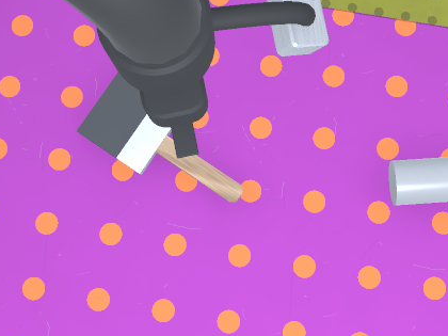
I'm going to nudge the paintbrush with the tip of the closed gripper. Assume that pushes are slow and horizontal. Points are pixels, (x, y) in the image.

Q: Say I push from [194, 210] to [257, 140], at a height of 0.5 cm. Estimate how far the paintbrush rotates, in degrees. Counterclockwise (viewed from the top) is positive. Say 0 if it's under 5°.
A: 34
